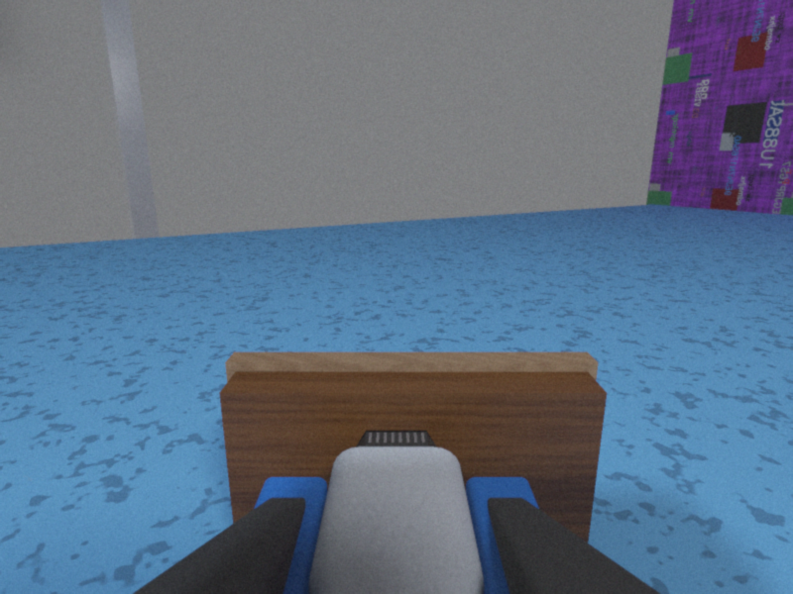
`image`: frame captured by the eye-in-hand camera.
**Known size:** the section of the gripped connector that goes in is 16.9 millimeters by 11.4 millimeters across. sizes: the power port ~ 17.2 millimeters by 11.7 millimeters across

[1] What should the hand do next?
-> It's lined up and straight, so guide it straight in.
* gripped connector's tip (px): (396, 456)
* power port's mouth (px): (396, 456)
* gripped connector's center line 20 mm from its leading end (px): (396, 529)
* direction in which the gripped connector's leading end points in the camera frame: [0.00, -0.27, 0.96]
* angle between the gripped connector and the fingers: 0°
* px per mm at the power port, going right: 5.0
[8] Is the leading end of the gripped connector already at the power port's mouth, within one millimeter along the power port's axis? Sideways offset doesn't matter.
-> yes
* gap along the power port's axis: 0.2 mm
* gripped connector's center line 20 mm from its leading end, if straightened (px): (396, 529)
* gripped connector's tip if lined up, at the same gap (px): (396, 456)
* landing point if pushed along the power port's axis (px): (396, 456)
